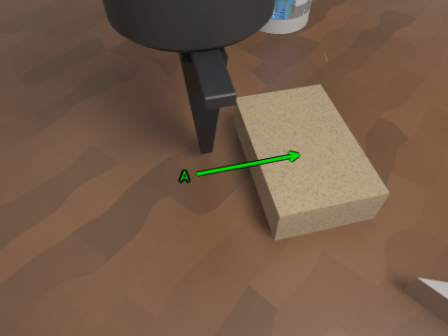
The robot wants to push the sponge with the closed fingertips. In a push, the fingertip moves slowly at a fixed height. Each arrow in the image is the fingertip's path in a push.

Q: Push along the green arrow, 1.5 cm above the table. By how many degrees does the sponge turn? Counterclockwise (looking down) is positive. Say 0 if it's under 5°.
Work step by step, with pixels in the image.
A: The push goes from (198, 174) to (297, 155).
In the image, it goes mostly right.
The center of mass is at (299, 154).
The push's line passes through the center of mass.
Pushing right, through the center of mass, slides it with almost no turn.
Answer: 0
